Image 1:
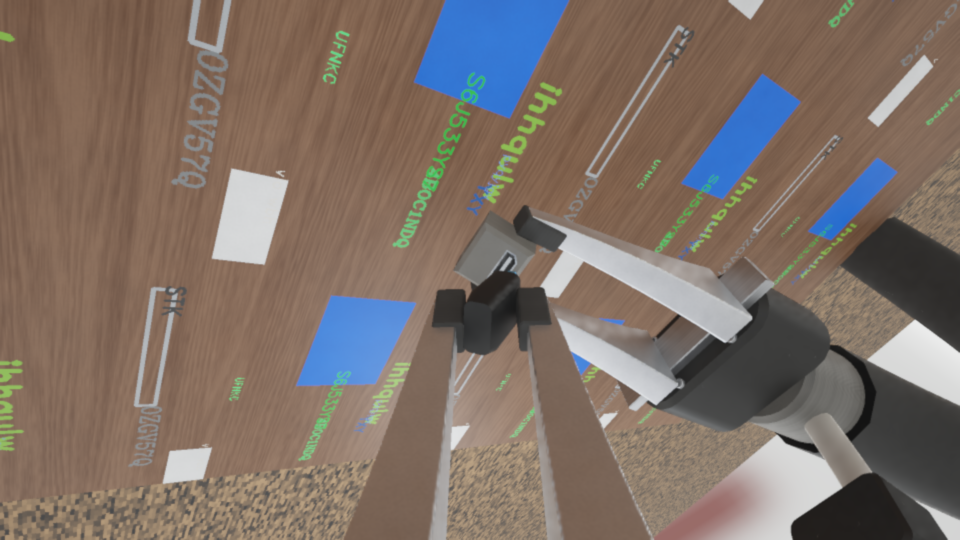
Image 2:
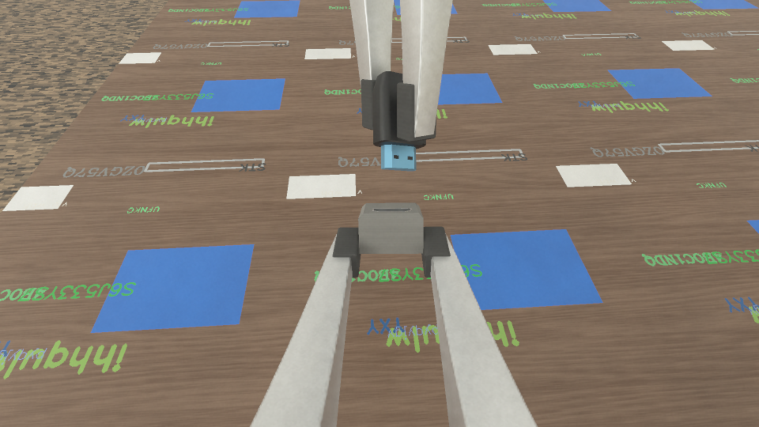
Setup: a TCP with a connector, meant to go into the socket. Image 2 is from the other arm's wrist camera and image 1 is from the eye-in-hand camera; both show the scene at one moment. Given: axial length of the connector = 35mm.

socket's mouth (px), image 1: x=502, y=269
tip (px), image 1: x=513, y=289
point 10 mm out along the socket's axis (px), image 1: x=499, y=280
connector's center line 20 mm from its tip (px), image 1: x=494, y=310
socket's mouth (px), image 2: x=392, y=210
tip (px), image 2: x=400, y=169
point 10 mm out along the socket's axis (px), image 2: x=391, y=185
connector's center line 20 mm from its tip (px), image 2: x=399, y=117
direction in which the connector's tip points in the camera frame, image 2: [0.01, 1.00, -0.02]
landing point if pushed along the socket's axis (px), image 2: x=400, y=212
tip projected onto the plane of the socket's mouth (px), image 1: x=517, y=269

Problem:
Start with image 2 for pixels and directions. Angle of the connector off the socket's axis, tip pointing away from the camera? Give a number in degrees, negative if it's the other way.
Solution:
-15

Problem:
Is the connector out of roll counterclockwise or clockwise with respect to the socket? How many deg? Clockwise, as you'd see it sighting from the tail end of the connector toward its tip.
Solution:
31 deg counterclockwise

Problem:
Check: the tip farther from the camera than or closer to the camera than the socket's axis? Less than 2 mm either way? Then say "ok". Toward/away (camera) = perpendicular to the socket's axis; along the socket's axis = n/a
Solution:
closer

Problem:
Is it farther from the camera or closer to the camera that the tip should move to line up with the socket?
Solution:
farther

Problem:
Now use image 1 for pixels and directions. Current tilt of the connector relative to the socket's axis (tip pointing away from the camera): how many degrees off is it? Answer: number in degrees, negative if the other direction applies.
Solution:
5

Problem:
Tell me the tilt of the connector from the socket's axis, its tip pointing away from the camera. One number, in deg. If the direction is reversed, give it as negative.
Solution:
5
